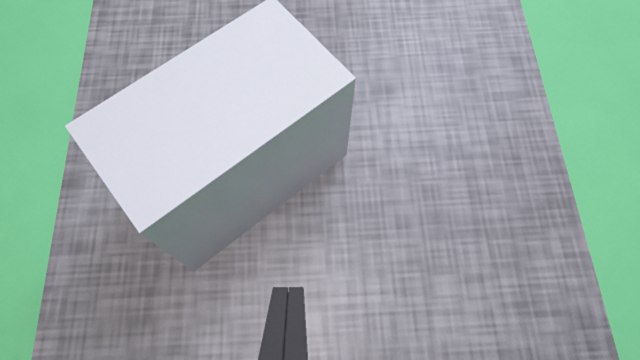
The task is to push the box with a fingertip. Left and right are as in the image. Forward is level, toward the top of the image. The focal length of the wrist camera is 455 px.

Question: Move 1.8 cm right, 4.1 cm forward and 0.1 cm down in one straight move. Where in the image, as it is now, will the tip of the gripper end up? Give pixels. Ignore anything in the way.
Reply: [344, 176]

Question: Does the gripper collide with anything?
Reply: No.
